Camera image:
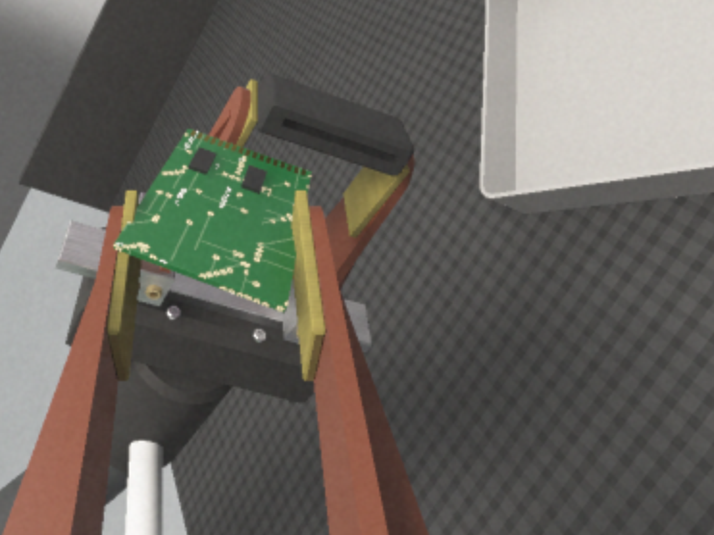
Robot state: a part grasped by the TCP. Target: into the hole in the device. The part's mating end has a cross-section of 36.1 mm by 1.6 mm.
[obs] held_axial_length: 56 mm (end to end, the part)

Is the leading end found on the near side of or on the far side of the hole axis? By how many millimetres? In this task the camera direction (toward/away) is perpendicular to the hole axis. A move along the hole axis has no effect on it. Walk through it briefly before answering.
Leading end at (248, 151), hole at (342, 141)
Gap along the axis ≈ 6.7 mm
Pushed straight in, it lands at (247, 138)
Its miss has a component of 19.6 px to the near side
Scale that way ≈ 2.86 px/mm
Offset = 19.6 / 2.86 = 6.9 mm
Final answer: 6.9 mm to the near side
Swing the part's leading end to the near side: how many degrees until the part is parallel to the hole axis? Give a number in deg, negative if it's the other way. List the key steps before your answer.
Leading end at (248, 151)
50 mm back along its center line: (206, 258)
If it were straight, that would be at (258, 291)
The difference has a component of 34.5 px to the near side
At about 3.53 px/mm, that's 34.5 / 3.53 = 9.8 mm
Its back end leans asin(9.8 / 50) = 11° that way, so its leading end points to the far side
Final answer: 11
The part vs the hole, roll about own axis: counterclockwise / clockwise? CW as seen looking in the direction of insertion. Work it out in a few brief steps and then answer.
Across its leading end, its midline runs from (187, 130) to (310, 173)
Matched to the hole, that would run from (190, 123) to (307, 180)
So it's rolled about 7° counterclockwise
Final answer: Counterclockwise
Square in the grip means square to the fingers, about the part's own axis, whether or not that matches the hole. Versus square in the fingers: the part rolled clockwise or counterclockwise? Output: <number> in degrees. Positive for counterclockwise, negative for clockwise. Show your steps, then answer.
Across its leading end, its midline runs from (187, 130) to (310, 173)
Square in the fingers, that would run from (185, 145) to (314, 158)
So it's rolled about 15° clockwise
Final answer: -15
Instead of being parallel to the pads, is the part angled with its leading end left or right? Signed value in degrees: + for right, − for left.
13
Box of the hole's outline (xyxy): [281, 117, 401, 164]
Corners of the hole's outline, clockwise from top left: (285, 117), (401, 157), (396, 164), (281, 125)
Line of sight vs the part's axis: 28°
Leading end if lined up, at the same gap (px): (346, 155)
